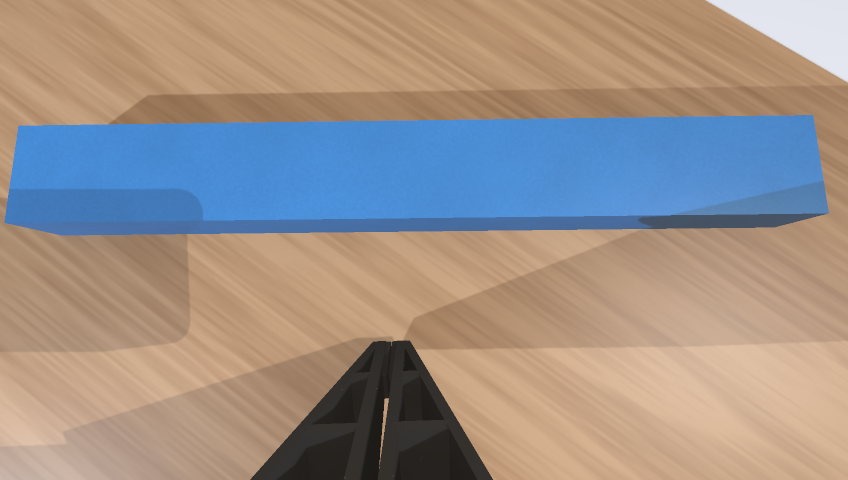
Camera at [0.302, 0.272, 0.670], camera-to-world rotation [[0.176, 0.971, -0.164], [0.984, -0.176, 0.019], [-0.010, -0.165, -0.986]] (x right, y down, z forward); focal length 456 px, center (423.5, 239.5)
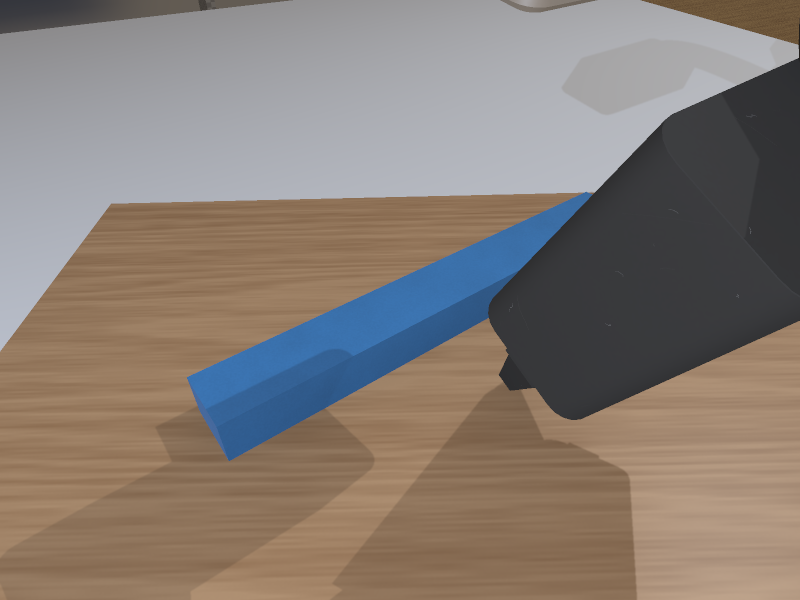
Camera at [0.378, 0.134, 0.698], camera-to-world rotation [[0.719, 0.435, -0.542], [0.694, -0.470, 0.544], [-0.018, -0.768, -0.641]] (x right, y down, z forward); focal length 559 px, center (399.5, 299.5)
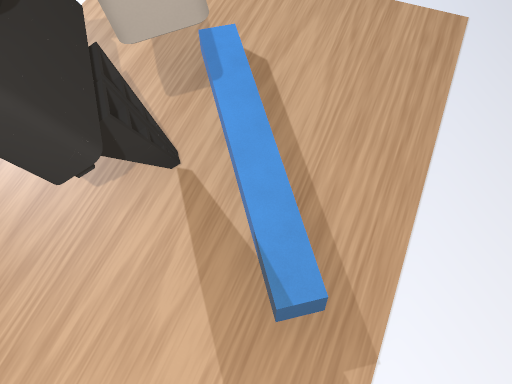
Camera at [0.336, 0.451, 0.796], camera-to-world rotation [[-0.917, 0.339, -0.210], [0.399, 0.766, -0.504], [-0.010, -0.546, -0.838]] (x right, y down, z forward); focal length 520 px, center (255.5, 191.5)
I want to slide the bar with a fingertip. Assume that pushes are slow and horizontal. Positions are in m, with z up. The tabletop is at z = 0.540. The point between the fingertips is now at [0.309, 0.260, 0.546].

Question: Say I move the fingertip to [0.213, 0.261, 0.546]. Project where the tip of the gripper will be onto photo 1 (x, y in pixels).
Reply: [341, 27]

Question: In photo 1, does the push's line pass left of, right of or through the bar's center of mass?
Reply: Left of it

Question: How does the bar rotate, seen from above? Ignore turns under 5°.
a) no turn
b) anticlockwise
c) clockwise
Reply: c
